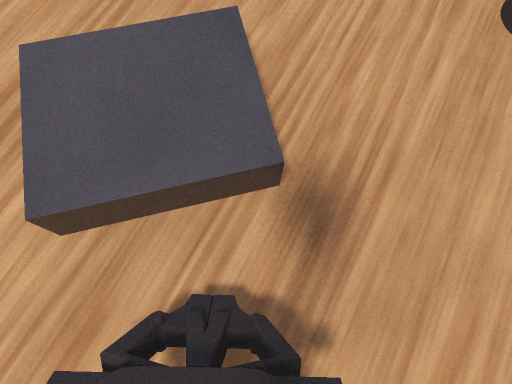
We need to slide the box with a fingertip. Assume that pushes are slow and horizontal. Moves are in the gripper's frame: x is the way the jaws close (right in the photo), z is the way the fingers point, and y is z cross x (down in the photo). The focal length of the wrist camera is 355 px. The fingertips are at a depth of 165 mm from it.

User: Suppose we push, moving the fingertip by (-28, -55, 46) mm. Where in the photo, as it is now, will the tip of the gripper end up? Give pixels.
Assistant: (168, 161)

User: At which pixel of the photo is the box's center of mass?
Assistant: (152, 116)

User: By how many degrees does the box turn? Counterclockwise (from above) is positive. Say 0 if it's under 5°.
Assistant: 0

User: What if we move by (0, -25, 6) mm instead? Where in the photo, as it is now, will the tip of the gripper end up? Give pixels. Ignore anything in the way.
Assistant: (213, 251)

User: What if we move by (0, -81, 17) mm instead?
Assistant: (214, 122)

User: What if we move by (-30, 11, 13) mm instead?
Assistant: (157, 303)

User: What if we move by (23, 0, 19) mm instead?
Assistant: (261, 281)
